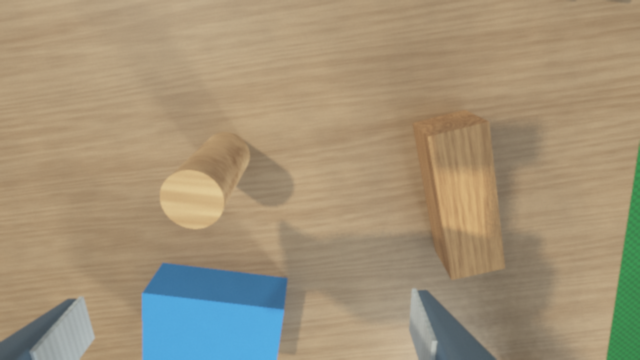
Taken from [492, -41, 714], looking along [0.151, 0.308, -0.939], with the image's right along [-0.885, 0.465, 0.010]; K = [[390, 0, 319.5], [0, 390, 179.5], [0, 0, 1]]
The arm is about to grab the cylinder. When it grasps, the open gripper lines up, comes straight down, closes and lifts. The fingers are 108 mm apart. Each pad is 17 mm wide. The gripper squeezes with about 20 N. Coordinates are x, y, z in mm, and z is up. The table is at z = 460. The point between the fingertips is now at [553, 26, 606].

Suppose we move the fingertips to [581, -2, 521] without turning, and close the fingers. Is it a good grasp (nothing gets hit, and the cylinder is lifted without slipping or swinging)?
Yes.
